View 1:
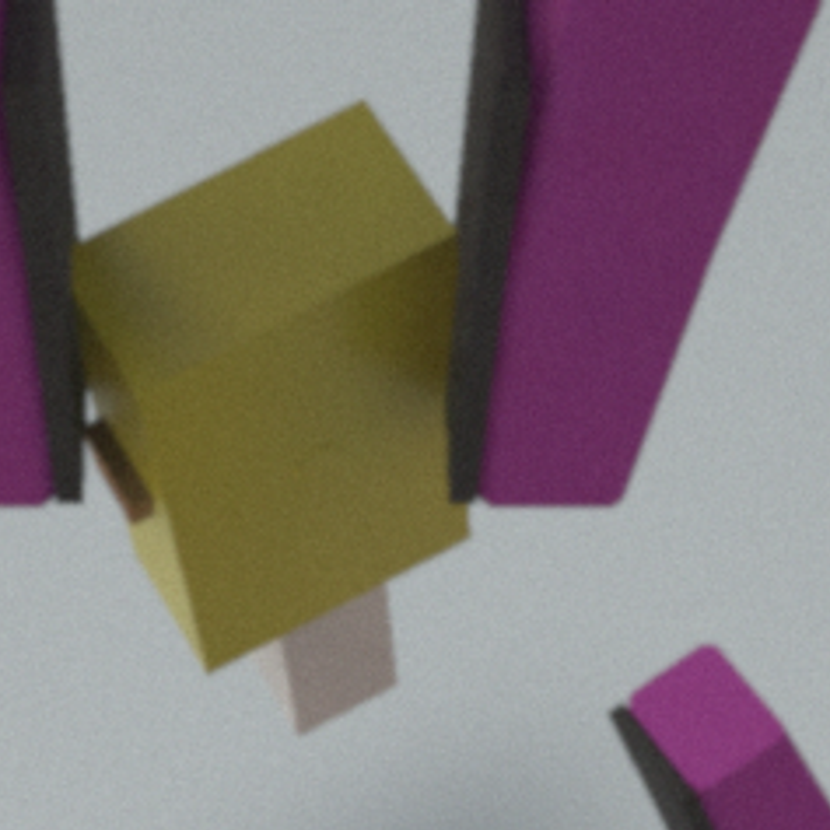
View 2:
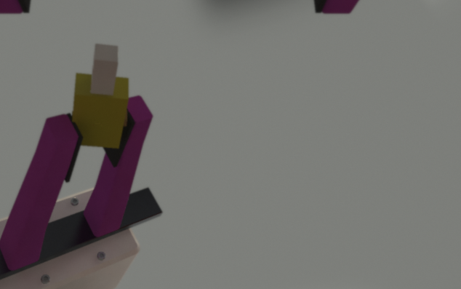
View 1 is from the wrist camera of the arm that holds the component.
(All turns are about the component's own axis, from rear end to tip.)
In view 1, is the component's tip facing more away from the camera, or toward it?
Away
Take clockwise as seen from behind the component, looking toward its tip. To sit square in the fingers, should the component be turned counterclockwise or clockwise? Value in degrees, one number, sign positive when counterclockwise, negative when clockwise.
-28
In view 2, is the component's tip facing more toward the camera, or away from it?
Toward
